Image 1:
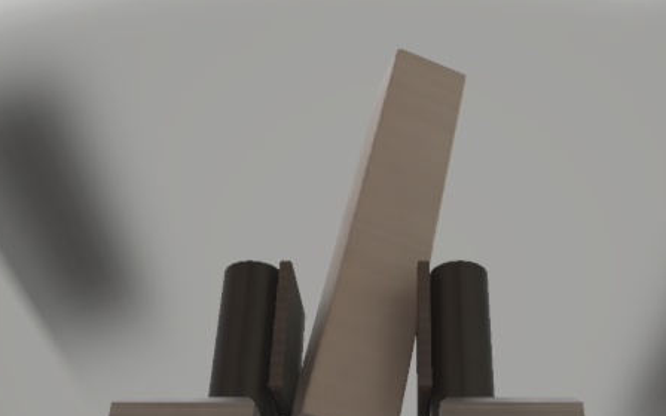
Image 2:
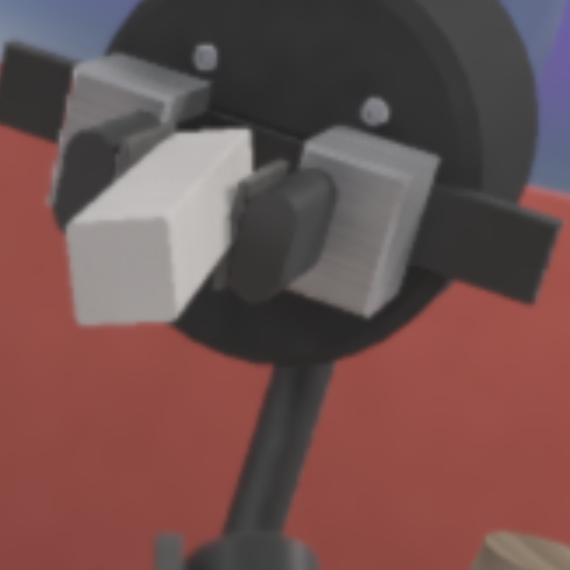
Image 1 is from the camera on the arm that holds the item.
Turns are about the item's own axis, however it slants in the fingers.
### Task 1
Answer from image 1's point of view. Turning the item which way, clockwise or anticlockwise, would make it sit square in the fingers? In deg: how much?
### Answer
anticlockwise, 20 degrees
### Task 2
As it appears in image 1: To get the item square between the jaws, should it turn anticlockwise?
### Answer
yes
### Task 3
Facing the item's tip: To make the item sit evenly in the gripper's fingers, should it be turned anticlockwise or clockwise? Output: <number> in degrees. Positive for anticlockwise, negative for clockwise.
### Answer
-20
